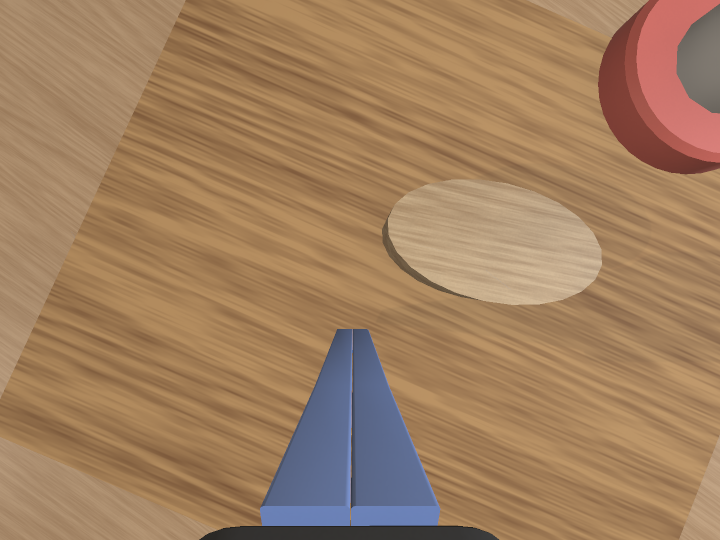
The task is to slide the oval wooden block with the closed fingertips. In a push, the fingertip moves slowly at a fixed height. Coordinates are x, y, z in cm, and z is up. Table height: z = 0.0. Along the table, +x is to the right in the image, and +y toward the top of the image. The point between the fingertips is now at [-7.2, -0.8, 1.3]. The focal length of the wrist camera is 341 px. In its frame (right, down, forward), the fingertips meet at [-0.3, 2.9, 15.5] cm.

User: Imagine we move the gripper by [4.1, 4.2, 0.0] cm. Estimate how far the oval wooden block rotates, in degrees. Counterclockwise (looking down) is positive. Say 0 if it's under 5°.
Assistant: -15
